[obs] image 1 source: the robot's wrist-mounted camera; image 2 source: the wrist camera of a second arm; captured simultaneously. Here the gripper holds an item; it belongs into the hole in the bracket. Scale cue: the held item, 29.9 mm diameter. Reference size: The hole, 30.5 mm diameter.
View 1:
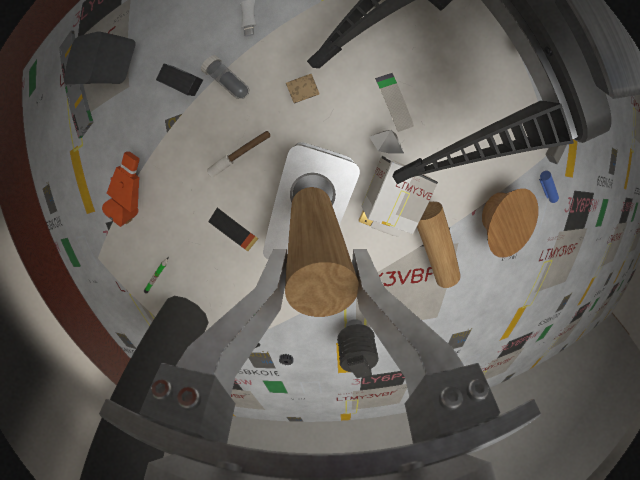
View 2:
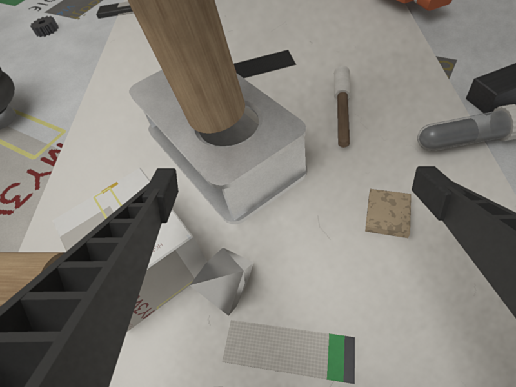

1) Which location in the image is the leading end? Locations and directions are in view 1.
(311, 206)

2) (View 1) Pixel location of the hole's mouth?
(312, 195)

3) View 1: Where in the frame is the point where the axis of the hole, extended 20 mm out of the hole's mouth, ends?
(311, 204)

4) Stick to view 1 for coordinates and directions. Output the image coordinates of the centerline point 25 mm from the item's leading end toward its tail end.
(313, 220)

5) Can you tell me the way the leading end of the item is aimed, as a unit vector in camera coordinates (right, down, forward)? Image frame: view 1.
[-0.08, -0.50, 0.86]

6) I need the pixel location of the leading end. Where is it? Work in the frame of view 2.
(215, 110)

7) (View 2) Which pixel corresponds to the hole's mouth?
(228, 122)

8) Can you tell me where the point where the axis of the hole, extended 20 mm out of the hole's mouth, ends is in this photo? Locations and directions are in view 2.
(219, 88)

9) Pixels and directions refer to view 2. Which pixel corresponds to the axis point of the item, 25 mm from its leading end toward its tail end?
(199, 69)

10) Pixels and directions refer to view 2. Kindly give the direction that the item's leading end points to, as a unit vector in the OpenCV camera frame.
[0.20, 0.54, 0.82]

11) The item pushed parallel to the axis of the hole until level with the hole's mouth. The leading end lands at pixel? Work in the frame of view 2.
(217, 116)

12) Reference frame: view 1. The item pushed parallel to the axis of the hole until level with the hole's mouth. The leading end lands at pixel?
(311, 204)

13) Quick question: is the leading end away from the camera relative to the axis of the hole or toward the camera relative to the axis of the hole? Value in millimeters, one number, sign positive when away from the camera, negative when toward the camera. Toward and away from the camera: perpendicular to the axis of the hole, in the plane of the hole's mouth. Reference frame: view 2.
6

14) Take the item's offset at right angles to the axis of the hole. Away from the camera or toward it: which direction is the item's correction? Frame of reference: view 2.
Toward the camera.

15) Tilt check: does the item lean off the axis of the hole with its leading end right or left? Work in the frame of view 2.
right

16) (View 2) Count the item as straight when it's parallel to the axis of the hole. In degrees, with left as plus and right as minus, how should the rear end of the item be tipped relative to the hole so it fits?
-4°

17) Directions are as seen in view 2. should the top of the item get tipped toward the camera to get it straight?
no

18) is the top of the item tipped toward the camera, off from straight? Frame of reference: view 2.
yes
